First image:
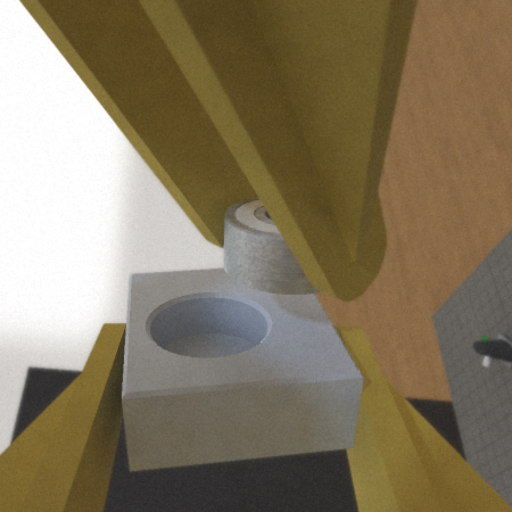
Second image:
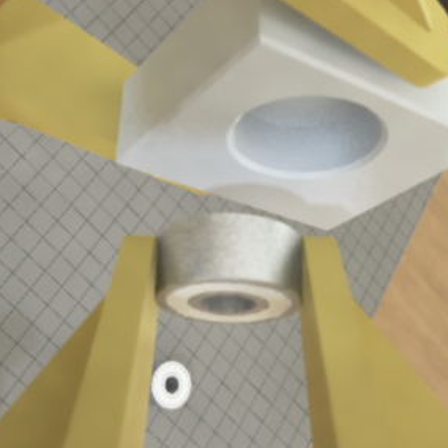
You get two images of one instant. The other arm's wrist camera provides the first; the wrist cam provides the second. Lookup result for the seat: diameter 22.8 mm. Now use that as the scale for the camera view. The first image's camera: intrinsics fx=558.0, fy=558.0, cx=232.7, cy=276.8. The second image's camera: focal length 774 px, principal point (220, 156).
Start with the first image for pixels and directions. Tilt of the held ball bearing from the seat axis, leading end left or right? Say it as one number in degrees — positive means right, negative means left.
-2
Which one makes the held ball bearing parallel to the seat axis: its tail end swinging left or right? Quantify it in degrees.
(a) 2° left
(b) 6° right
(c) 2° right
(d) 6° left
a
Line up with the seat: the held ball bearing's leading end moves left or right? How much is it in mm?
14 mm left
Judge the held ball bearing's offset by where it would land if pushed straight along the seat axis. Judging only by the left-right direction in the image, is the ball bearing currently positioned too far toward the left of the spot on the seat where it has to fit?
No
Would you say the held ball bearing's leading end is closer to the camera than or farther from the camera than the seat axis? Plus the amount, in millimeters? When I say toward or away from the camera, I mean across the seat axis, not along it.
3 mm closer
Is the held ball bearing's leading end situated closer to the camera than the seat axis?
Yes
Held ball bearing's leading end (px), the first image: (284, 266)
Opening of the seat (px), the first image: (209, 321)
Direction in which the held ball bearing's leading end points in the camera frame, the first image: [-0.03, 0.90, 0.44]
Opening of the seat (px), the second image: (306, 141)
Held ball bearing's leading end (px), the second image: (230, 242)
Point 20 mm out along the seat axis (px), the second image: (312, 264)
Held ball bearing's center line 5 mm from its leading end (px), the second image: (229, 273)
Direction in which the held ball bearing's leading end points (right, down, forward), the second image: [0.03, -0.88, 0.48]
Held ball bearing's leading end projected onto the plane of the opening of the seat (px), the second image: (231, 167)
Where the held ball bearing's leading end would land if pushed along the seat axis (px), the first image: (282, 329)
